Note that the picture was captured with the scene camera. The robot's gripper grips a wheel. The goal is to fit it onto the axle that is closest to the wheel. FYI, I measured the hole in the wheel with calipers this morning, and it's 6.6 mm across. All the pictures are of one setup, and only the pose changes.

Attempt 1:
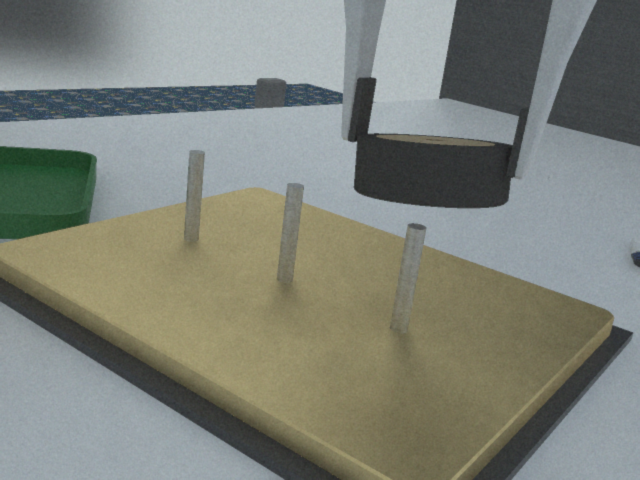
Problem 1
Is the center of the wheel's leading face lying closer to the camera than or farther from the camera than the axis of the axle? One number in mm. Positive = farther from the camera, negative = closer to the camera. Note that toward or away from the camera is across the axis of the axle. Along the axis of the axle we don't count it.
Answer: -2.4
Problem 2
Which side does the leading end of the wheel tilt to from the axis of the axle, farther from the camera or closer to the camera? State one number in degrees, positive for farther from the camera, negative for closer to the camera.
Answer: -8
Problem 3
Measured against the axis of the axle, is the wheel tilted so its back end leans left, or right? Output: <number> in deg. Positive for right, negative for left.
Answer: -5
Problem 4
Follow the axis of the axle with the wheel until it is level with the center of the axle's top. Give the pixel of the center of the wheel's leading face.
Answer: (423, 229)

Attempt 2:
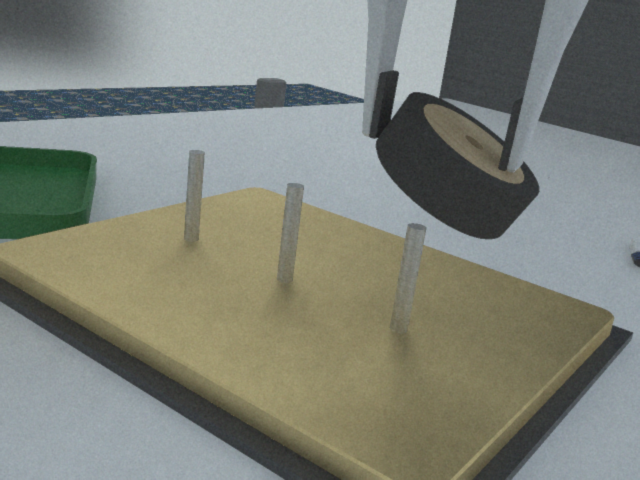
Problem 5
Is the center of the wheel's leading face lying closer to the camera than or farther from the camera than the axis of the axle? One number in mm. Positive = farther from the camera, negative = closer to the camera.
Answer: -5.7
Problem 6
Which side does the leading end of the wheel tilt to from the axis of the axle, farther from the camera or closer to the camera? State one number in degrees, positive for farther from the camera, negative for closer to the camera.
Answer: 8
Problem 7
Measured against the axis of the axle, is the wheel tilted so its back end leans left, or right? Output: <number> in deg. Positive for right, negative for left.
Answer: 26
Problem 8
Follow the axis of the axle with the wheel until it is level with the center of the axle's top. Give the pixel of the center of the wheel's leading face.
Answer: (430, 234)

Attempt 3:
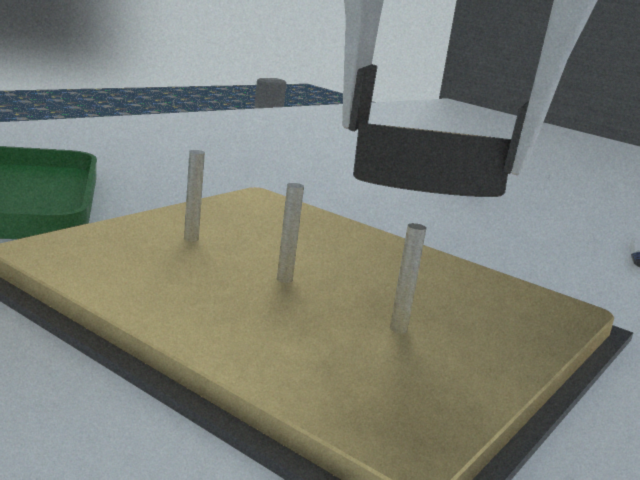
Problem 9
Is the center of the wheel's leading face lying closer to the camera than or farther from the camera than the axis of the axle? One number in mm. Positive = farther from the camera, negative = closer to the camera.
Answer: 1.2
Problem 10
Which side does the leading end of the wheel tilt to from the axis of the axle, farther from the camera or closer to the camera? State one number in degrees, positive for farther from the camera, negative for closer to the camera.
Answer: -10
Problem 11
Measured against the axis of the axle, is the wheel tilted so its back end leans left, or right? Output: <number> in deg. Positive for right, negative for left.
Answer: -3
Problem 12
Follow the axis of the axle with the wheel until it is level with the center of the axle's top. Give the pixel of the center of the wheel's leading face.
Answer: (420, 225)
